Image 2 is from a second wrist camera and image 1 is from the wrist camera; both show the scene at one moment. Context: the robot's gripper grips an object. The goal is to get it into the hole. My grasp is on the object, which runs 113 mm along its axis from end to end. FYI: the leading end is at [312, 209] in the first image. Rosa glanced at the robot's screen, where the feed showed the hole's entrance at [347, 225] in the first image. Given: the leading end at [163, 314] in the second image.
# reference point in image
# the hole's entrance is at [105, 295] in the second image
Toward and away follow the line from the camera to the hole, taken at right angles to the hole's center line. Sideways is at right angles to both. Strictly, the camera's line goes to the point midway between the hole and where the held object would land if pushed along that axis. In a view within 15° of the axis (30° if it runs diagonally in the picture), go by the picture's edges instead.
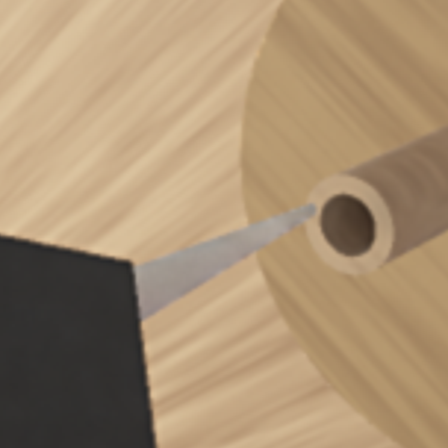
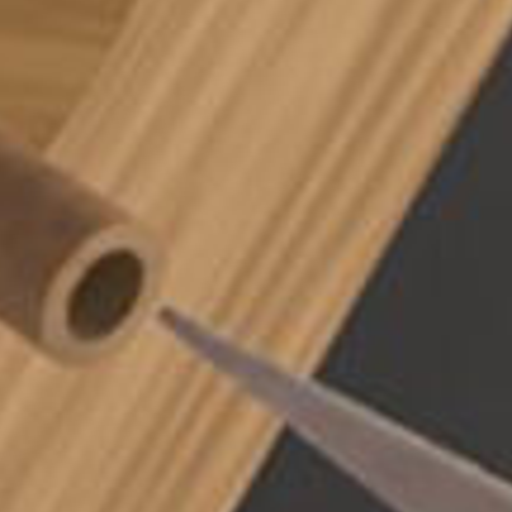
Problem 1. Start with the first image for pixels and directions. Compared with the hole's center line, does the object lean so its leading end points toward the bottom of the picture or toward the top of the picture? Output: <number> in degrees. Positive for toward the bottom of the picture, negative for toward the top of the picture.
-1
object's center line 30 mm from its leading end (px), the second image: [402, 469]
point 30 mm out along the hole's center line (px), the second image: [339, 457]
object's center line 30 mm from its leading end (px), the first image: [171, 277]
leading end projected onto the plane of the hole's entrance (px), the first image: [327, 202]
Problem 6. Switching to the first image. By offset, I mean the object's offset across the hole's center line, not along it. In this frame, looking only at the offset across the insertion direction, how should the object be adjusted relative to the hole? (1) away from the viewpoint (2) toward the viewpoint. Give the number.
2
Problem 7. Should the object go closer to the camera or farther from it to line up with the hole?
Closer
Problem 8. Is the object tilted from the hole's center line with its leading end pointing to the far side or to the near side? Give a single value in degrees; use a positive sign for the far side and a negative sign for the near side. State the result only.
-1
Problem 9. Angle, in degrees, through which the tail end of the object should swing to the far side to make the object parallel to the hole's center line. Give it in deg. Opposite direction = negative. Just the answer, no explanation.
-1
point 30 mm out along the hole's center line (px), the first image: [213, 291]
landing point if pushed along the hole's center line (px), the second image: [138, 296]
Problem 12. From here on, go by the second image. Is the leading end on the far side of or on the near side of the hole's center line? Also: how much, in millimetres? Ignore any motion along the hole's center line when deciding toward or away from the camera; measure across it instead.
far side, 4.3 mm
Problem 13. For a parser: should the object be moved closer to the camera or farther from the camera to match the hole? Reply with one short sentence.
It should be moved closer to the camera.
